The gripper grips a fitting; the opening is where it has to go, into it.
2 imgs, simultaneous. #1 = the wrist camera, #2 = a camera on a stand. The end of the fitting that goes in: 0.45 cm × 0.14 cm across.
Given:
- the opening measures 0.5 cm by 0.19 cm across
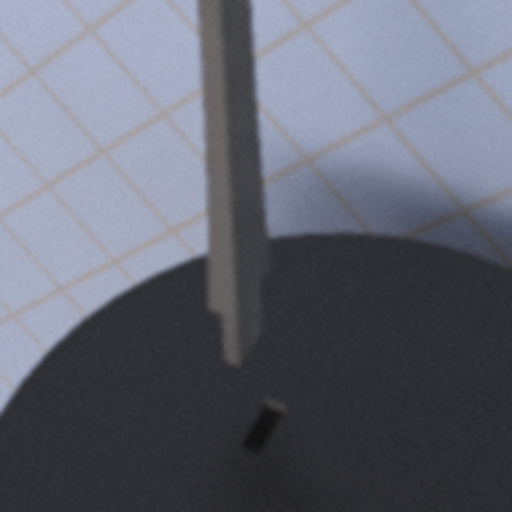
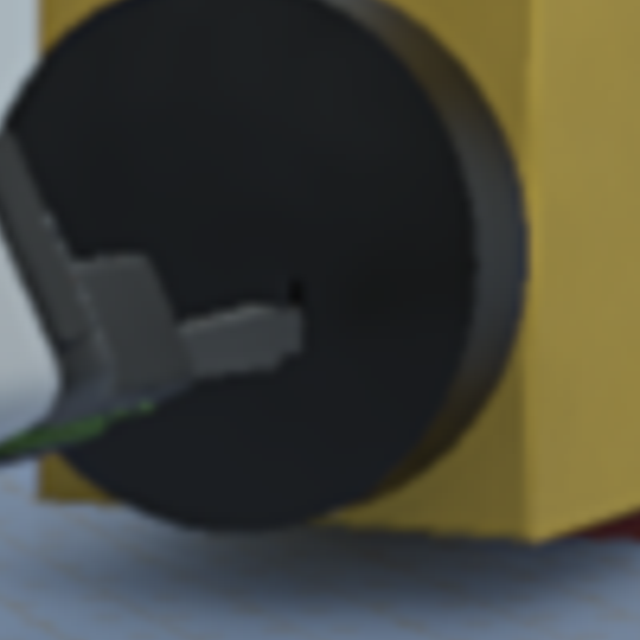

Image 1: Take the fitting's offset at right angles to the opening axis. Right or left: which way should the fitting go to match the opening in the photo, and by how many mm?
Right, 1.3 mm

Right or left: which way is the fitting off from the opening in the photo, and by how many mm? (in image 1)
Left, 1.3 mm

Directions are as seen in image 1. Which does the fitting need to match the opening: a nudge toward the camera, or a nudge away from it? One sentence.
It needs a nudge toward the camera.

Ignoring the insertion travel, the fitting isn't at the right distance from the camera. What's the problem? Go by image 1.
It's too far from the camera.

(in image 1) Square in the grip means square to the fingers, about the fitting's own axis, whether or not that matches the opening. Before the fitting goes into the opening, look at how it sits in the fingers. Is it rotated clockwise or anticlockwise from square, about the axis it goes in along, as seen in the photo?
It's rotated clockwise from square.

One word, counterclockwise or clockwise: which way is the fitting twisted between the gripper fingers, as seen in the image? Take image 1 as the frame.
clockwise
